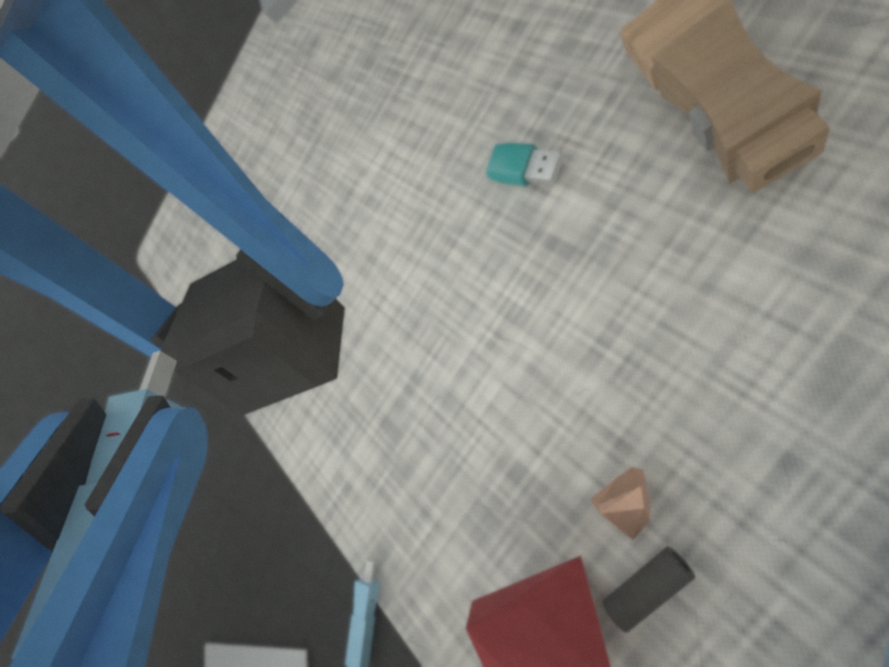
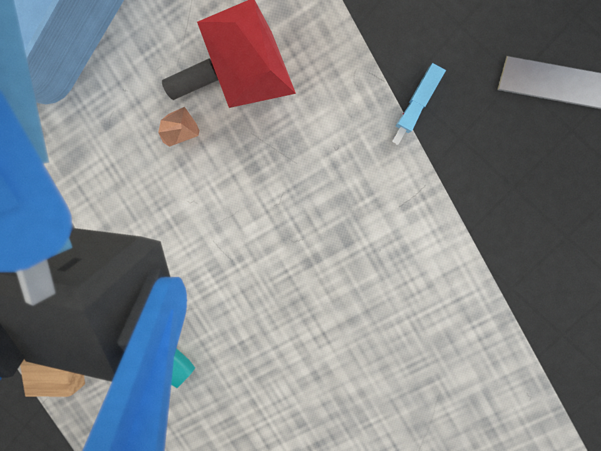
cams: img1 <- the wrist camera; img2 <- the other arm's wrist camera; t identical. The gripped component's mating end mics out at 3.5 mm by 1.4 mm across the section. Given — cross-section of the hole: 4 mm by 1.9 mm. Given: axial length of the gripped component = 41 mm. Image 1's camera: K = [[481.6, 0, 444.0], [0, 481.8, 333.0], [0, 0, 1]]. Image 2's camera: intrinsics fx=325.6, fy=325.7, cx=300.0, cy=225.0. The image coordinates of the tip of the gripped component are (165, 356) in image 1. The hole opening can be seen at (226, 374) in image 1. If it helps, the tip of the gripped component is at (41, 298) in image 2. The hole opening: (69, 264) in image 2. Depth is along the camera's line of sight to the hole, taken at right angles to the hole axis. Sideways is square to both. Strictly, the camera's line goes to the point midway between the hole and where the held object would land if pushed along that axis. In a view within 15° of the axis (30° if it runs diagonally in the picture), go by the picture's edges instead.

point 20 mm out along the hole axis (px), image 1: (193, 481)
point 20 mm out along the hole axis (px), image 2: (21, 160)

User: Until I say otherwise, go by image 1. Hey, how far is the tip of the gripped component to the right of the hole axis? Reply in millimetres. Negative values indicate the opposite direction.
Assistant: -9.8

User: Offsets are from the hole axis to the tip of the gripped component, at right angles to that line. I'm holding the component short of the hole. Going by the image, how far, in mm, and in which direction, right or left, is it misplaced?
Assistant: 9.8 mm, left
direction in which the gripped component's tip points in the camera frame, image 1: [-0.02, -0.84, 0.55]
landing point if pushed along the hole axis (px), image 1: (166, 353)
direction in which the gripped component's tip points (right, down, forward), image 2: [-0.11, 0.90, 0.42]

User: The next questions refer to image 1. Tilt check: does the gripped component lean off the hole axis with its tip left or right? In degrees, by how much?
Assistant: 2.7 deg left

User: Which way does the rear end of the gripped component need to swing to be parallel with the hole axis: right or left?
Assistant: left

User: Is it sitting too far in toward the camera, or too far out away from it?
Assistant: Too far in toward the camera

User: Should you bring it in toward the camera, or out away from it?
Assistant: Out away from it
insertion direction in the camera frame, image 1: [-0.06, -0.74, 0.67]
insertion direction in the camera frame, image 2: [0.02, 0.86, 0.50]

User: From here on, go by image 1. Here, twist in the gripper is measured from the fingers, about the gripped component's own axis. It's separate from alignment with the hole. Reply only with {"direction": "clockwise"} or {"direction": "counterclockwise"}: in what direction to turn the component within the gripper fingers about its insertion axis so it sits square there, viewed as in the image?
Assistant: {"direction": "clockwise"}

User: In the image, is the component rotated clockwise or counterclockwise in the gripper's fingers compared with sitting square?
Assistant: counterclockwise
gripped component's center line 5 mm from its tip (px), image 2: (33, 271)
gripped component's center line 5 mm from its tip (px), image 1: (155, 383)
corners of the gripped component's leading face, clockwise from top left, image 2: (25, 302), (49, 290), (55, 293), (32, 305)

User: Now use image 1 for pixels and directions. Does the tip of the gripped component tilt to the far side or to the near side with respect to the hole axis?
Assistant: near side

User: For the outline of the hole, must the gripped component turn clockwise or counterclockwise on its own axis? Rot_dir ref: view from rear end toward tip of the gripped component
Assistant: counterclockwise

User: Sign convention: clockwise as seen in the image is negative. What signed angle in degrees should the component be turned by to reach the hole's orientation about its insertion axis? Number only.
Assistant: 8.0
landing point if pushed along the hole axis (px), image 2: (42, 301)
